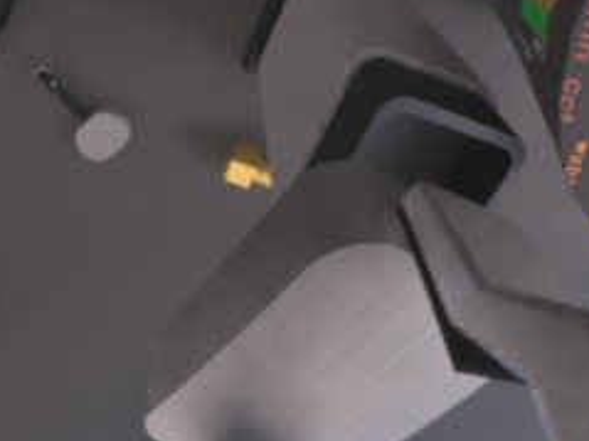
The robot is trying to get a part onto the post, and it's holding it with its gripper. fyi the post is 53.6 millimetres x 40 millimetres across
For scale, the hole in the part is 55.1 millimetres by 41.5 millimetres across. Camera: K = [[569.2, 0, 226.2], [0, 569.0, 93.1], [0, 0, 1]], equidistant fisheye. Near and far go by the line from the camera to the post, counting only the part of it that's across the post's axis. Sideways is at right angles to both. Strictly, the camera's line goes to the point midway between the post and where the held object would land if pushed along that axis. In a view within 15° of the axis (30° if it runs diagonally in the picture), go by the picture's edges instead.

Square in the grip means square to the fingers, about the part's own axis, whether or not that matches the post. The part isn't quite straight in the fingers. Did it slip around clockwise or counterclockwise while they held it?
It slipped around clockwise, 7 degrees.
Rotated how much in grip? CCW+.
-7°
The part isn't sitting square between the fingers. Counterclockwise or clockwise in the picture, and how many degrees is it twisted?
Clockwise, 7°
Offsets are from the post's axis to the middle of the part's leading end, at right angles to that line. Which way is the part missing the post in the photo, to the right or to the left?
It's missing it to the left.
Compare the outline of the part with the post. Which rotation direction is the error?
Clockwise
